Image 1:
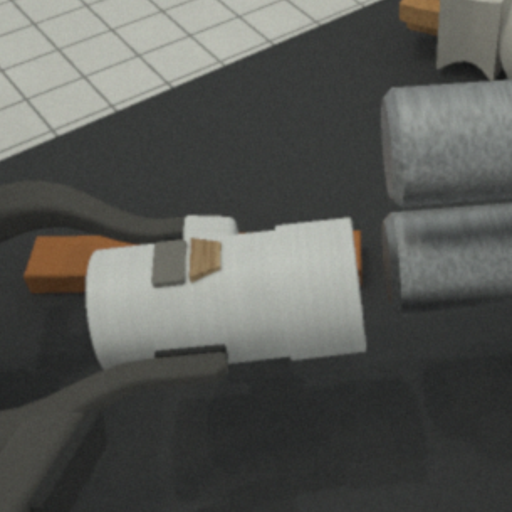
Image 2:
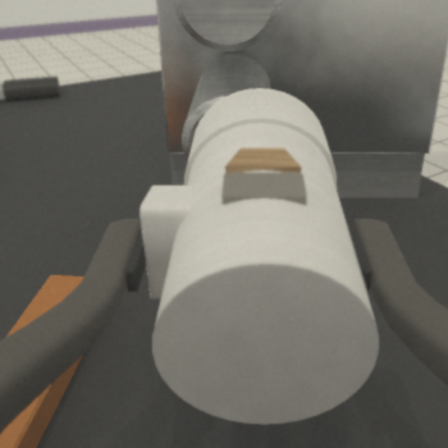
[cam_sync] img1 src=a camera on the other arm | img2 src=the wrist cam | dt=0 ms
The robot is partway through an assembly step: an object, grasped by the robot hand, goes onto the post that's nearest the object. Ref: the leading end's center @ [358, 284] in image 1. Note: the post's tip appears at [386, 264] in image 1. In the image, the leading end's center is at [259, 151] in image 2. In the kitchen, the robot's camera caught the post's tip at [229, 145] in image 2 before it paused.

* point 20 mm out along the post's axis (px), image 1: [307, 271]
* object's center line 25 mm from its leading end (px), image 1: [255, 296]
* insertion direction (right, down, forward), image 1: [0.99, -0.09, 0.10]
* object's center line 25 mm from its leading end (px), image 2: [260, 207]
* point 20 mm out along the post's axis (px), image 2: [226, 180]
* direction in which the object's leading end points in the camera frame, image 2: [0.01, -0.46, 0.89]
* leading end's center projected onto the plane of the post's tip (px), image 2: [258, 138]
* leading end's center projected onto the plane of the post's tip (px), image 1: [390, 281]
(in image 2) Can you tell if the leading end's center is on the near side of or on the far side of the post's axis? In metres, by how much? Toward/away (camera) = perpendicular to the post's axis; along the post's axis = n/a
0.002 m to the near side
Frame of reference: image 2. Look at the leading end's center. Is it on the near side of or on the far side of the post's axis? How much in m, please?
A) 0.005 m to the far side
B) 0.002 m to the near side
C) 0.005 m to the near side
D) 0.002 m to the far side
B
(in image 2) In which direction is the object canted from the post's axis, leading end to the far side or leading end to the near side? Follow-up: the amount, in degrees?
3 degrees to the near side
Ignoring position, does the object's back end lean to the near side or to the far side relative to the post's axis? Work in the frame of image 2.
far side
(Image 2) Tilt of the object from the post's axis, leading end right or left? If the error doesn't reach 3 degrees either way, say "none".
none
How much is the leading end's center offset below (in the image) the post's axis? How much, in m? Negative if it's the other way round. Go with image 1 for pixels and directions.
+0.004
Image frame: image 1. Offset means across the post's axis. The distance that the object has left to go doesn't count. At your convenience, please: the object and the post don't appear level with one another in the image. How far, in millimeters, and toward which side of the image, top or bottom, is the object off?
Toward the bottom, 4 mm
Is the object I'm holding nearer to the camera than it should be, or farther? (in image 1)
It's nearer than it should be.
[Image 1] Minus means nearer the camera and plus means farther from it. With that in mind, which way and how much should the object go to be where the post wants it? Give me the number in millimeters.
+6 mm
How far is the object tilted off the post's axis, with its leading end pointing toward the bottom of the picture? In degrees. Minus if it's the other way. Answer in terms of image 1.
-2
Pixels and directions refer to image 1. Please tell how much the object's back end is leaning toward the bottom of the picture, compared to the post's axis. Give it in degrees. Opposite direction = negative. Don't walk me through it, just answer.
+2
